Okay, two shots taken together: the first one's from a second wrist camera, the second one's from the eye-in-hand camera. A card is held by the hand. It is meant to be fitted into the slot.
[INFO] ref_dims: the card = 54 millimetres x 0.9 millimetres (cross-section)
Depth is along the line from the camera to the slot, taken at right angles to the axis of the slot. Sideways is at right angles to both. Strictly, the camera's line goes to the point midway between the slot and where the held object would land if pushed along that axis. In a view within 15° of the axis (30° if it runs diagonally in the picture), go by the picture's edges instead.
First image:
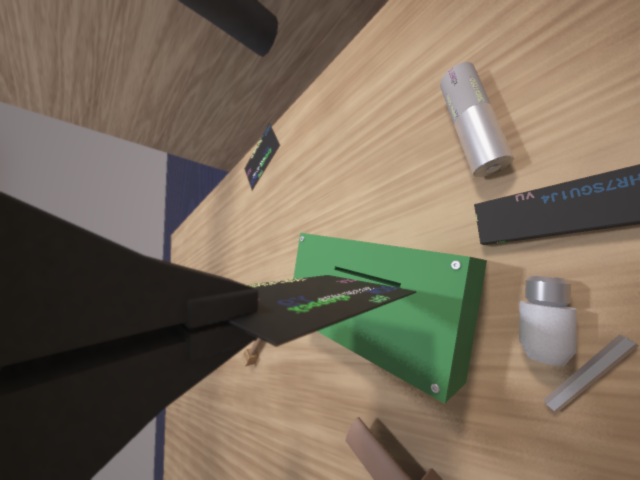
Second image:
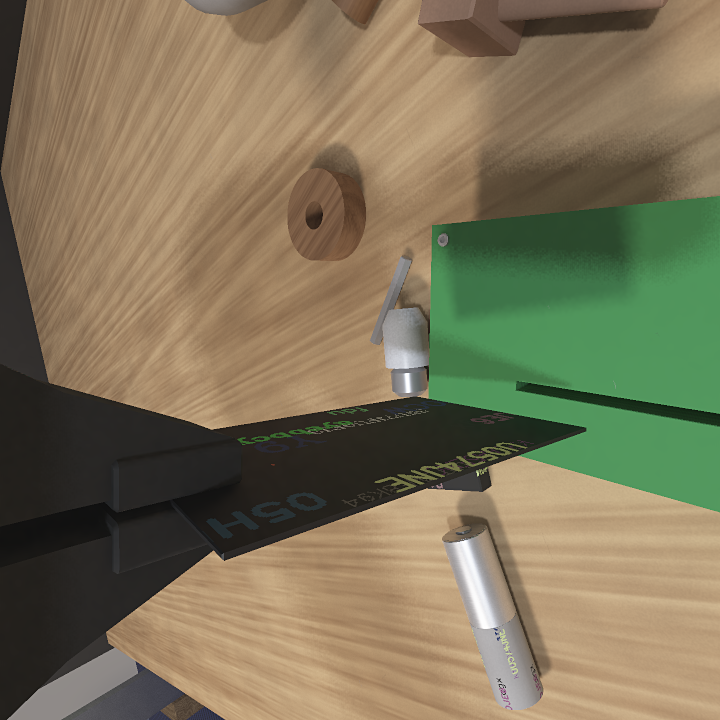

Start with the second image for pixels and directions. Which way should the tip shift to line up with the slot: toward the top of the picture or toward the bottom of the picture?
down
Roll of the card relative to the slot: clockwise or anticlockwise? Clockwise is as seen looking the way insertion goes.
anticlockwise
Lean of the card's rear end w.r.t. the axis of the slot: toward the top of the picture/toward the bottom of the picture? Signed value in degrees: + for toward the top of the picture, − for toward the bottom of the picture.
+7
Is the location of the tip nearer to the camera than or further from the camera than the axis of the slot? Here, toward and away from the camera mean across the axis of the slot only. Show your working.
The second image: tip at (486, 410), slot at (610, 401)
The first image: tip at (366, 282), slot at (363, 275)
Let g be the gap along the axis, d the offset away from the second image's camera, and s the offset downward in the second image
s ≈ -13.3 mm
In the second image it looks 25.6 mm out along the axis: 0.34 g + 0.93 d + 0.13 s = 25.6
In the first image it looks -1.7 mm out along the axis: 0.59 g - 0.73 d + 0.35 s = -1.7
Solving: g = 28.5 mm, d = 19.0 mm
=> further
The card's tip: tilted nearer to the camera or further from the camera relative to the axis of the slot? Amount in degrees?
3° nearer
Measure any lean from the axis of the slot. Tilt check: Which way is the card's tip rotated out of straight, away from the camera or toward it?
The tip is rotated 3° toward the camera.
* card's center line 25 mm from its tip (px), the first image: (340, 287)
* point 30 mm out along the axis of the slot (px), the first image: (334, 275)
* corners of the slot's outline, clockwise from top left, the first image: (334, 266), (400, 283), (400, 288), (334, 270)
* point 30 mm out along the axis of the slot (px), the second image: (571, 427)
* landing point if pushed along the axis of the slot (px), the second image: (530, 391)
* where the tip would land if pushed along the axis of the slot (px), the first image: (393, 282)
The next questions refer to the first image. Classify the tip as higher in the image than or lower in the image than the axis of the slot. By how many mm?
4.1 mm lower
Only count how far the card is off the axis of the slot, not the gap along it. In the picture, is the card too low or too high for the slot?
It's too low in the picture.
